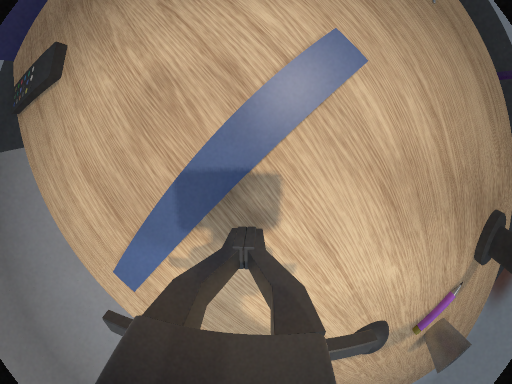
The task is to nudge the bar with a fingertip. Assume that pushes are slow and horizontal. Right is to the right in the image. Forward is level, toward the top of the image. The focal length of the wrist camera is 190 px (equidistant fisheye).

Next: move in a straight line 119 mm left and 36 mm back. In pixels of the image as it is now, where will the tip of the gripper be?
(123, 259)

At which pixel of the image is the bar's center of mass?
(201, 186)

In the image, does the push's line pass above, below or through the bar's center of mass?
Below it

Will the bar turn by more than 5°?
Yes.

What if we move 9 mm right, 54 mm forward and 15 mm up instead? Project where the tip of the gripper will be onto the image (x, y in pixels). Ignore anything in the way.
(260, 158)
